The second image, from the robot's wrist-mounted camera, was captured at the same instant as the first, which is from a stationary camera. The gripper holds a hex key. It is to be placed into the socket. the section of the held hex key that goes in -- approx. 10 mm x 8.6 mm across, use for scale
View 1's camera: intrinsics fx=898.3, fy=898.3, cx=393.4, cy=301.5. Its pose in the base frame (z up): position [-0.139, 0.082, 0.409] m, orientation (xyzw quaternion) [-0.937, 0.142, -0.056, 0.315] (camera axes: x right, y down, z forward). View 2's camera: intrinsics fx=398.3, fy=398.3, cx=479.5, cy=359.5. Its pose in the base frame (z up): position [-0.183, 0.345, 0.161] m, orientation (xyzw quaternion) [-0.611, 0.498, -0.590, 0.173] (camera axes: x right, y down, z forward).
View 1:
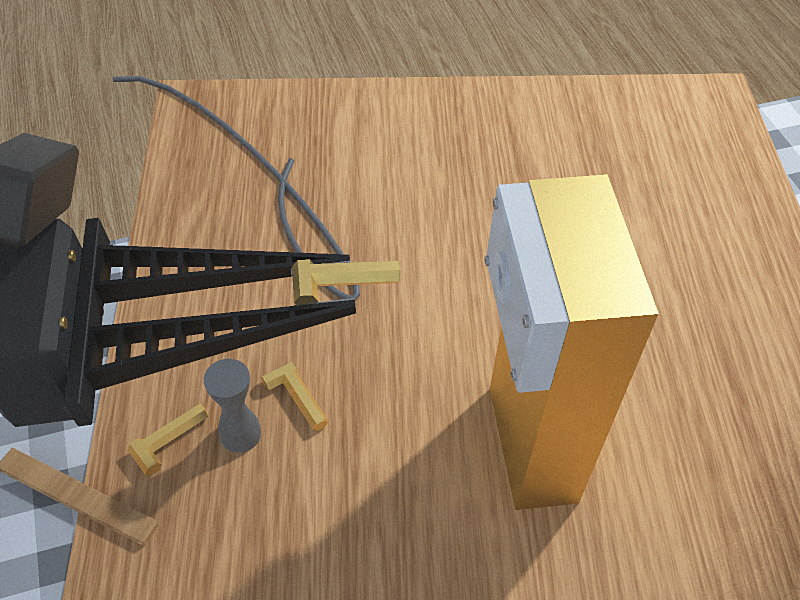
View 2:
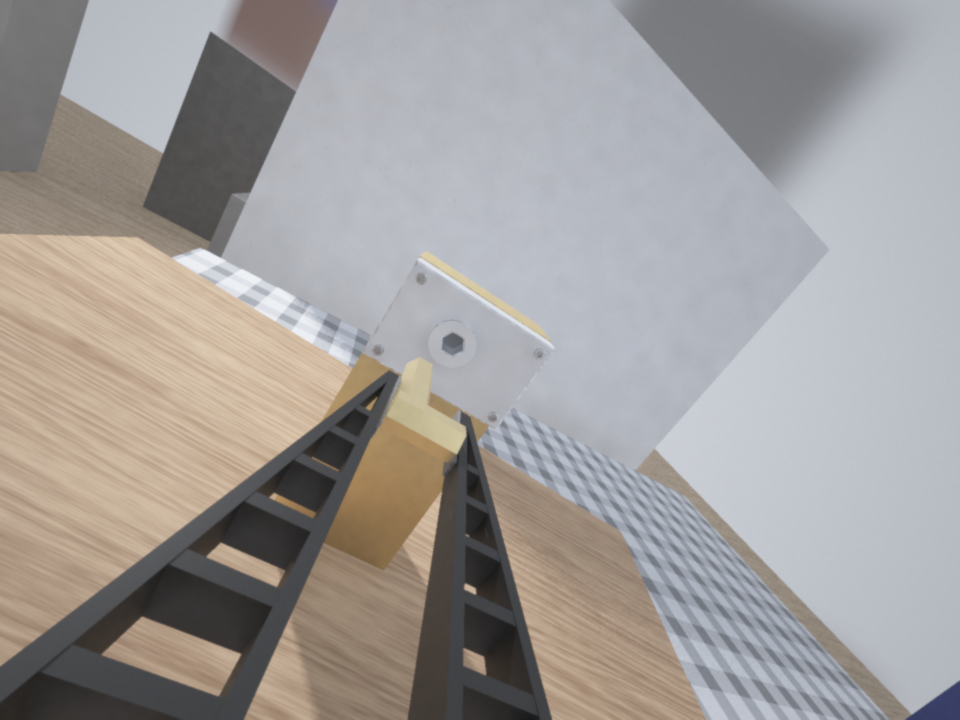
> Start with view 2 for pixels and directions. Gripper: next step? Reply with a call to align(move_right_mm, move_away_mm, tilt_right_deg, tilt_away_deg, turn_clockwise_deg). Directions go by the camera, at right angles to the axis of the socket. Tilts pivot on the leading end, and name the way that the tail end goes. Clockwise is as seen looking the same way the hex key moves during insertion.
align(10.3, 0.6, -1, 4, 0)
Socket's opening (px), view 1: (499, 277)
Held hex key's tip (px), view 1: (399, 271)
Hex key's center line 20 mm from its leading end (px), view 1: (351, 273)
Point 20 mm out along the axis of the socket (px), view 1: (451, 281)
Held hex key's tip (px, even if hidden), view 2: (419, 370)
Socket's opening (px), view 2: (452, 344)
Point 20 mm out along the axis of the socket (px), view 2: (451, 358)
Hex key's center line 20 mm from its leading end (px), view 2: (414, 390)
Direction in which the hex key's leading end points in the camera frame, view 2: [-0.07, -0.26, 0.96]
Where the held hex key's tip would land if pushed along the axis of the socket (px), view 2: (429, 338)
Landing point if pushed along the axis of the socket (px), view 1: (494, 264)
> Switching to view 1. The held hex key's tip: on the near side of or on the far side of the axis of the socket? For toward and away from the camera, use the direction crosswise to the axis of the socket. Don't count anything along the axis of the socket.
Far side
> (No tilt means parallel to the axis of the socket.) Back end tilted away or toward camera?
toward
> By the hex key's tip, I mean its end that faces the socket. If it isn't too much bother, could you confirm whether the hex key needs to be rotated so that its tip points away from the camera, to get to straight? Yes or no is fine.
No
